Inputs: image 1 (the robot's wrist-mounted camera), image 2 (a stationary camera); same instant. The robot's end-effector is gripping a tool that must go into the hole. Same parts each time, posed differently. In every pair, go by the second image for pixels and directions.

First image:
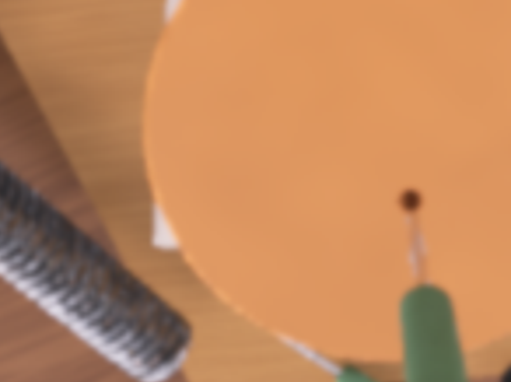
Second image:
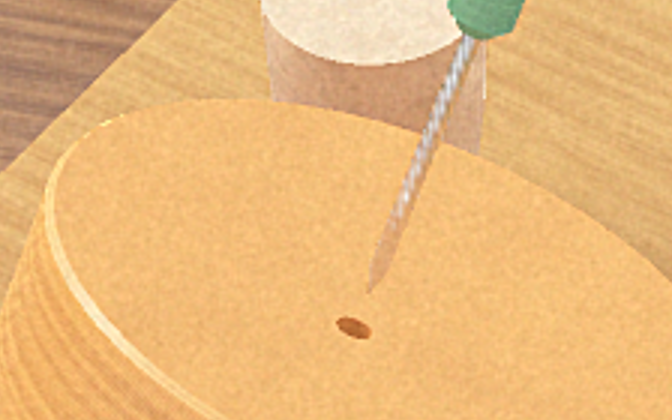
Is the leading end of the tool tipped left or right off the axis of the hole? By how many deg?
0°

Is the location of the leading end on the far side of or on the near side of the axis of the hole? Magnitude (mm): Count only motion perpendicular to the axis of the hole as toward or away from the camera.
0.0 mm

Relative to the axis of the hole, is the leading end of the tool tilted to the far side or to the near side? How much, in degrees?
0°
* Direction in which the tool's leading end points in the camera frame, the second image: [-0.33, 0.85, 0.41]

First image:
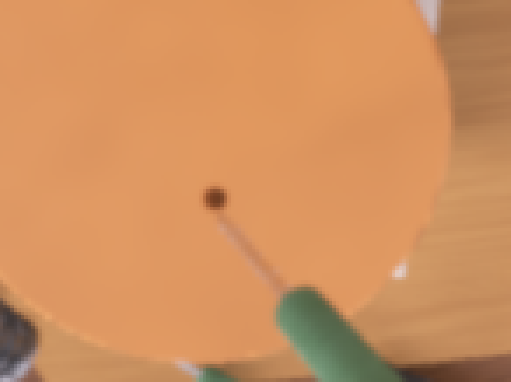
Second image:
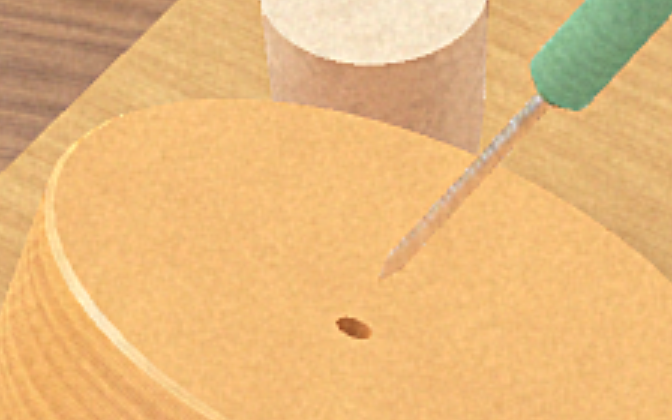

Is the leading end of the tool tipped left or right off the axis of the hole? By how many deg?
Left, 16°

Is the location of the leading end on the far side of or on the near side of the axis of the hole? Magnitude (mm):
Near side, 0.2 mm

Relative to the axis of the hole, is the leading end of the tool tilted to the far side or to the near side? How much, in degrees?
Far side, 12°
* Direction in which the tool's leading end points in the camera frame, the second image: [-0.53, 0.62, 0.58]

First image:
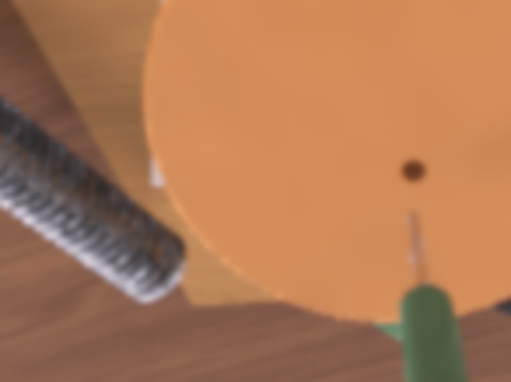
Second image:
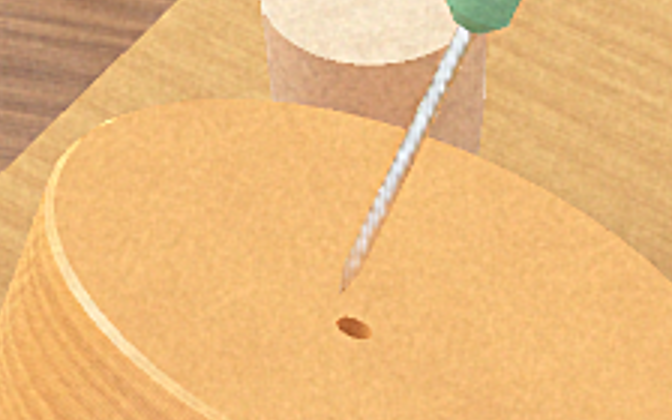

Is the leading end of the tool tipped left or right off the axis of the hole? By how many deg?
Left, 4°

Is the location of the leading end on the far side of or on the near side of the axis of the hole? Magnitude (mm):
Near side, 3.5 mm

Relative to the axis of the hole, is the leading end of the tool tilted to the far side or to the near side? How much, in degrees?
Near side, 7°
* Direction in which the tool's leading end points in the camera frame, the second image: [-0.41, 0.86, 0.31]
